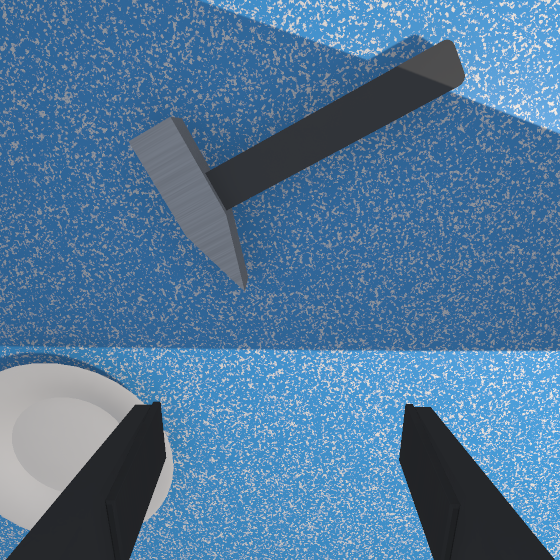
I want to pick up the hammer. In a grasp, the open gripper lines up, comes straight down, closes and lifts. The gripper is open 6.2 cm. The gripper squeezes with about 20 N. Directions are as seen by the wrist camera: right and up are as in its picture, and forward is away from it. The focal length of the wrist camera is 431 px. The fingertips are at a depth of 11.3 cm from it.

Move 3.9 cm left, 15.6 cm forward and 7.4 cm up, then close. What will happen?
It's held firmly, and lifts cleanly.

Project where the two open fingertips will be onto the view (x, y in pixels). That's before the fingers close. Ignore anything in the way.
(167, 224) and (267, 225)

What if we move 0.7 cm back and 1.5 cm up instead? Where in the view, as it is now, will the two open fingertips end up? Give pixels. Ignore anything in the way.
(155, 377) and (410, 379)

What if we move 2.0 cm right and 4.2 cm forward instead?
(251, 389) and (425, 390)

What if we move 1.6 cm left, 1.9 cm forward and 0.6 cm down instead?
(129, 429) and (332, 431)
